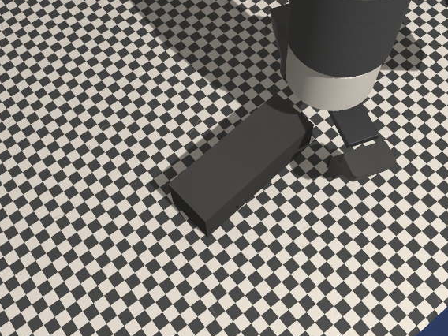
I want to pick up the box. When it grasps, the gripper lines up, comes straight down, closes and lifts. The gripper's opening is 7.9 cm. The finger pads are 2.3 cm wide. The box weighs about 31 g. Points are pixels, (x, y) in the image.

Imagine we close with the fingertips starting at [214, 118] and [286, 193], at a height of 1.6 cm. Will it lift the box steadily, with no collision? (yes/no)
yes
